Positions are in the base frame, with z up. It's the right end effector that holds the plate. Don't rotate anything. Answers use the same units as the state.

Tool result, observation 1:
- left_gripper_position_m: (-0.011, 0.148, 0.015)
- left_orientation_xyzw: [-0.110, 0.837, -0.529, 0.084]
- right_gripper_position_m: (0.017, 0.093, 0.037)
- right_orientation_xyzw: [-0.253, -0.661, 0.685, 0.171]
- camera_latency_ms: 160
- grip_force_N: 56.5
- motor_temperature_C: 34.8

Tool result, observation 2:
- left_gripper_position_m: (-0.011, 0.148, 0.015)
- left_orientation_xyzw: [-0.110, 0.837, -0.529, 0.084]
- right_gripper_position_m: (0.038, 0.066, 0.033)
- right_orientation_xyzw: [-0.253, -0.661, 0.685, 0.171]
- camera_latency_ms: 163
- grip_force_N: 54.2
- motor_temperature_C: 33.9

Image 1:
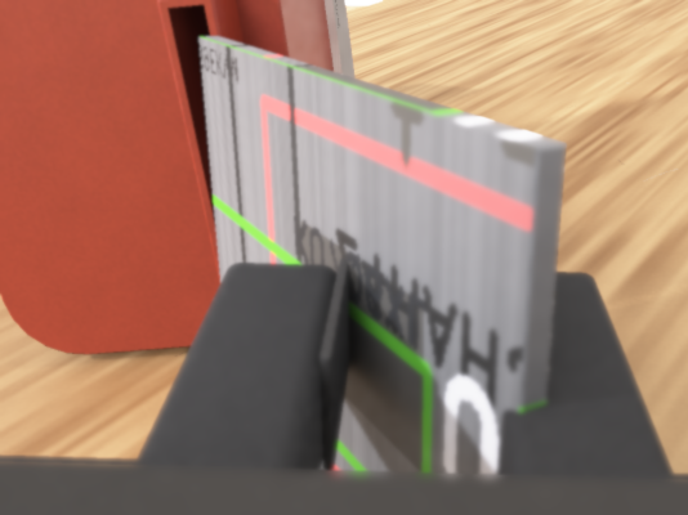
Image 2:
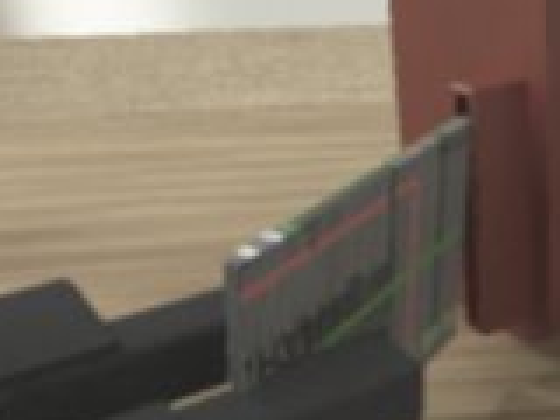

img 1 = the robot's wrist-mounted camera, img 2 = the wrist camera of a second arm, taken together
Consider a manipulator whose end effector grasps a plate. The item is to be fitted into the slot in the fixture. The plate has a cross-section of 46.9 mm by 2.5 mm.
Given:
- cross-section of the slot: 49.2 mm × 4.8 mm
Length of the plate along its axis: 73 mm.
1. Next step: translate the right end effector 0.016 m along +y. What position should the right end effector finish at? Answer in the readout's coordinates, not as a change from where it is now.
(0.038, 0.082, 0.033)
